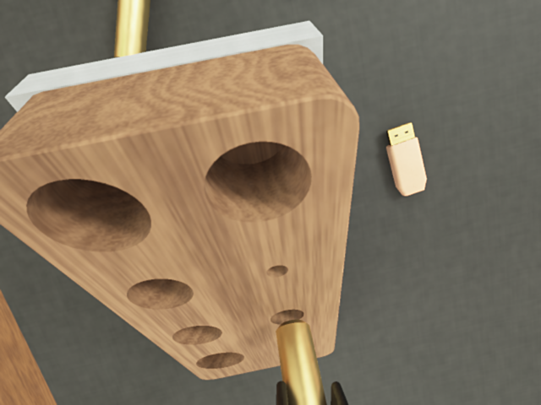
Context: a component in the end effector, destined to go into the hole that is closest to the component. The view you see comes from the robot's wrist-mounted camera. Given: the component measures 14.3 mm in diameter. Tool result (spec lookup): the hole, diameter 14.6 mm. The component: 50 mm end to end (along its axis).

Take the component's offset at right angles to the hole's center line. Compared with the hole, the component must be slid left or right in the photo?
Left
